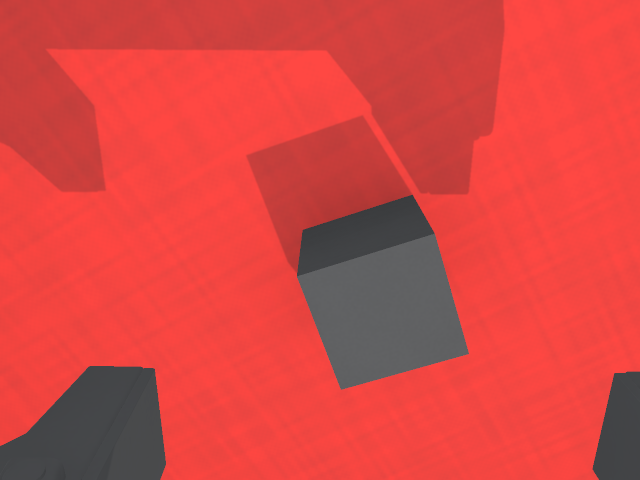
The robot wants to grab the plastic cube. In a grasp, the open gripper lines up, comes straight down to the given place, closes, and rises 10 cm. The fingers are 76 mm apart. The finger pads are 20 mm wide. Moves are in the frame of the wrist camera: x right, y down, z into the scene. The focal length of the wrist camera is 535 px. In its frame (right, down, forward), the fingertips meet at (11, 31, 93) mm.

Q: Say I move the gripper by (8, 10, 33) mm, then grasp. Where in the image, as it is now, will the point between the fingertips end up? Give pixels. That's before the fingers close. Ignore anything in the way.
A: (398, 413)

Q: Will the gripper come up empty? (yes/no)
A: yes

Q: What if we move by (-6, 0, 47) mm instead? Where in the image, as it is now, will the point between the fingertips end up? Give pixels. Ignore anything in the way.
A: (338, 359)

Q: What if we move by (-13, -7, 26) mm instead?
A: (309, 350)

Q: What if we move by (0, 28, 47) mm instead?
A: (360, 465)

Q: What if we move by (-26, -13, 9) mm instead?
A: (236, 334)
